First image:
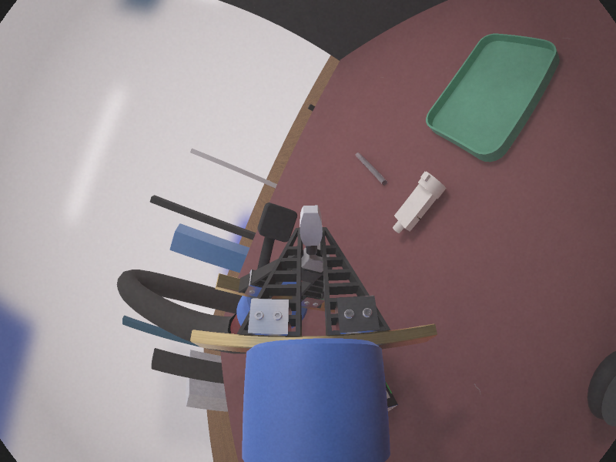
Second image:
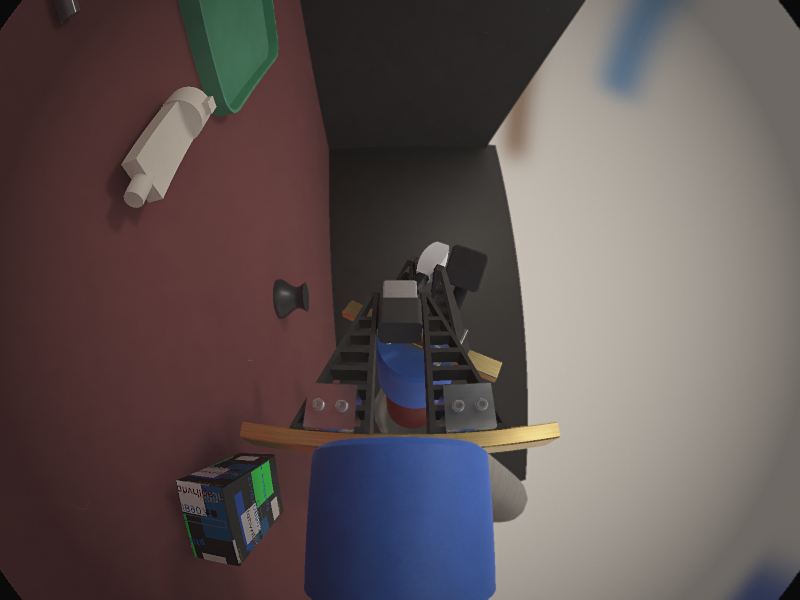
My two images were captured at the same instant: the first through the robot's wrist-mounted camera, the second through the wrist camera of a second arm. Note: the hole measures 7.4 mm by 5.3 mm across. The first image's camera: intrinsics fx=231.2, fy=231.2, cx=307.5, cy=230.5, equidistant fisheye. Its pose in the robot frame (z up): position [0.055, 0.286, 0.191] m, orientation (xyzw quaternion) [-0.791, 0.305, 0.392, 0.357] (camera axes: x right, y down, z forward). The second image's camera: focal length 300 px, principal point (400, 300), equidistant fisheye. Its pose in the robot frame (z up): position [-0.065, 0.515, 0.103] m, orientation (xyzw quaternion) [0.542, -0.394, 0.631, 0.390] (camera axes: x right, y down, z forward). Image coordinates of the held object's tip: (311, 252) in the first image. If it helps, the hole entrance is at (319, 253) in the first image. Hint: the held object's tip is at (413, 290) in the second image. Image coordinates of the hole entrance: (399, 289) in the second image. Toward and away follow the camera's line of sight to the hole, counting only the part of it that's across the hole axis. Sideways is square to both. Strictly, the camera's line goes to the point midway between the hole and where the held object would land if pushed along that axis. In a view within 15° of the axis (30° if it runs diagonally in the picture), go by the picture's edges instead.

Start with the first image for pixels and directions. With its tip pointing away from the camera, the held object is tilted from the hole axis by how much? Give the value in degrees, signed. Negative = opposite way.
18
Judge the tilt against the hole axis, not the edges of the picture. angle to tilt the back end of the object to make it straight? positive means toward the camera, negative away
-18°
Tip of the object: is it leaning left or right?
Right.
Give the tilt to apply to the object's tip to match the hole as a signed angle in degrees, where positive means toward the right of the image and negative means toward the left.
-22°
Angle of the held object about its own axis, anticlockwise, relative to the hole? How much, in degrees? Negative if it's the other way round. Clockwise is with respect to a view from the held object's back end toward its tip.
0
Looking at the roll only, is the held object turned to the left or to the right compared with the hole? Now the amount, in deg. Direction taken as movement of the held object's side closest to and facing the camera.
0°
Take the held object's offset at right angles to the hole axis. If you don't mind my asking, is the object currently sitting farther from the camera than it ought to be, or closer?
closer
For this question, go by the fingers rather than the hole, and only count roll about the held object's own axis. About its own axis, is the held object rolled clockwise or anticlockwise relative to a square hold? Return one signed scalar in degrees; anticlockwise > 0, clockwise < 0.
0
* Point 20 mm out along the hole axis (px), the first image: (336, 234)
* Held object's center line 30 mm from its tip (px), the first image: (310, 218)
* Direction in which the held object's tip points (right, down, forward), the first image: [0.03, 0.64, 0.77]
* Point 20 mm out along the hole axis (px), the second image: (399, 259)
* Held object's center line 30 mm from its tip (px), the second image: (438, 253)
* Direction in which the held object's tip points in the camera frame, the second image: [-0.46, 0.67, -0.58]
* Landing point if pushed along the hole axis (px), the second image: (413, 292)
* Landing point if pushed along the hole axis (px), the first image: (310, 253)
